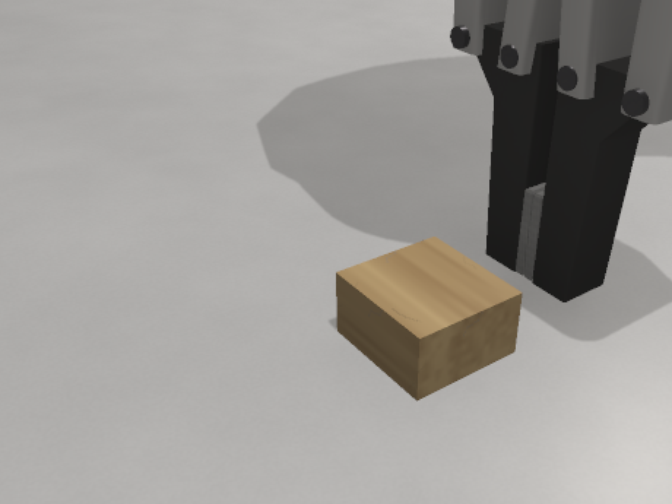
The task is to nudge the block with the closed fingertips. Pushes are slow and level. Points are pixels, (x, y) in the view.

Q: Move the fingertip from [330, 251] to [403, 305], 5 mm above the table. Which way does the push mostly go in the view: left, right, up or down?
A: right

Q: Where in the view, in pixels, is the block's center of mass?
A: [426, 312]

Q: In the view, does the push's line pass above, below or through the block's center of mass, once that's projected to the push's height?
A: Through it

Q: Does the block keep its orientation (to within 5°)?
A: Yes.
